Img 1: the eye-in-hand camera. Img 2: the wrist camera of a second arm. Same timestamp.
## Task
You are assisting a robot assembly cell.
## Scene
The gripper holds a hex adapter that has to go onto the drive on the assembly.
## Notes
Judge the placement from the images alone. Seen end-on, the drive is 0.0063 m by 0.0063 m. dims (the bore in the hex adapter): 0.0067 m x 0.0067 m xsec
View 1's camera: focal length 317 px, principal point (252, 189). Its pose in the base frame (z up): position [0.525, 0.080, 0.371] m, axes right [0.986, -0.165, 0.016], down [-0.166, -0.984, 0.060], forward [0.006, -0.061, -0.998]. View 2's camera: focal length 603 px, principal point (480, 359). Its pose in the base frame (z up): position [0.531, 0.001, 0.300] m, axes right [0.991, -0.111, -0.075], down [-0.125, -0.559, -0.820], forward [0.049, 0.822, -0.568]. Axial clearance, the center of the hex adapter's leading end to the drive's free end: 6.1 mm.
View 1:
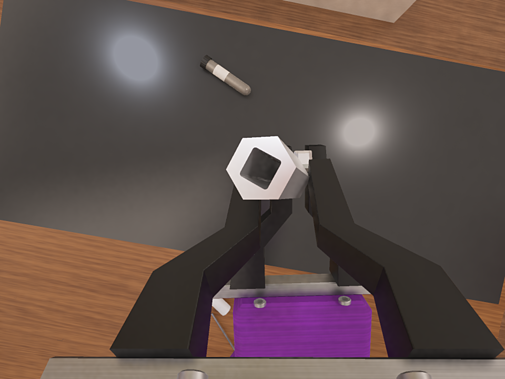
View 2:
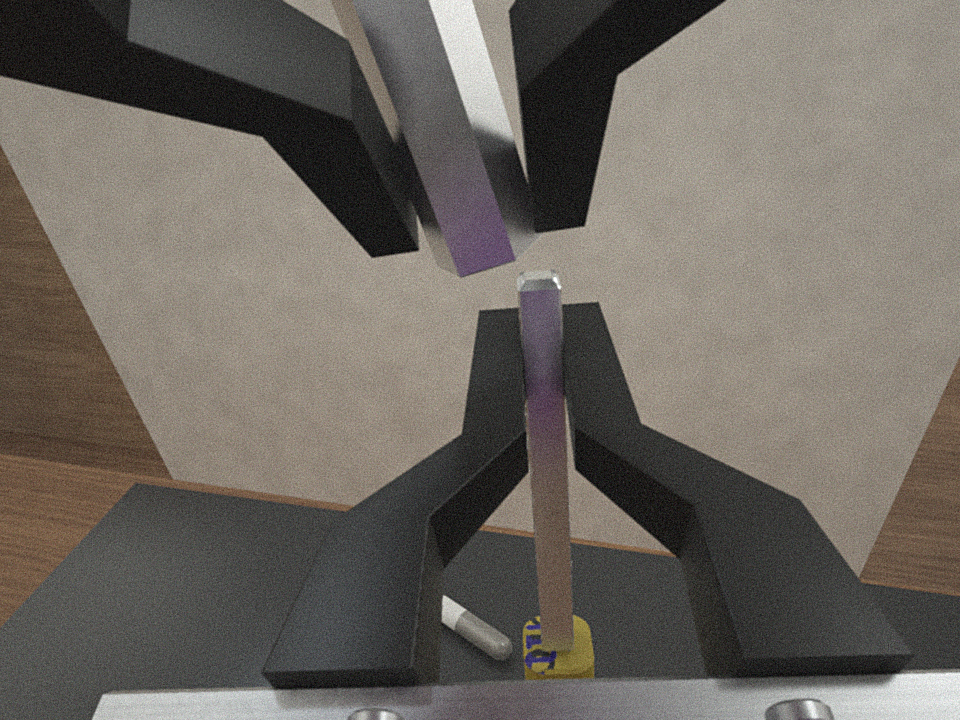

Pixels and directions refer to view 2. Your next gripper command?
Tilt the hex adapter's back end 13.9 degrees right and 4.2 degrees farther from the camera, pivoting on its leading end. Roll it 31.7 degrees counterclockwise, as seen from its back end. Shift the hex adapter 6 mm right and 8 mm farther from the camera. Then guide it straight on.
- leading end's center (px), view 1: (288, 178)
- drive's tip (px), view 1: (303, 158)
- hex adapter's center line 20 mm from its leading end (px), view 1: (278, 175)
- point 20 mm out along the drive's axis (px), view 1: (314, 145)
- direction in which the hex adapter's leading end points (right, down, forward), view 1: [0.25, 0.02, 0.97]
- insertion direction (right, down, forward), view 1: [0.01, 0.10, 0.99]
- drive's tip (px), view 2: (538, 275)
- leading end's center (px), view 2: (490, 252)
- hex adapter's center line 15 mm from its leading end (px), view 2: (450, 140)
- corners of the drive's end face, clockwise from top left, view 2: (520, 271), (554, 268), (557, 279), (520, 282)
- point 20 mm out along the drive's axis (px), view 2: (530, 131)
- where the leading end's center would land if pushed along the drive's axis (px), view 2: (493, 296)
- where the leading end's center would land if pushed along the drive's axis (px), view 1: (286, 181)
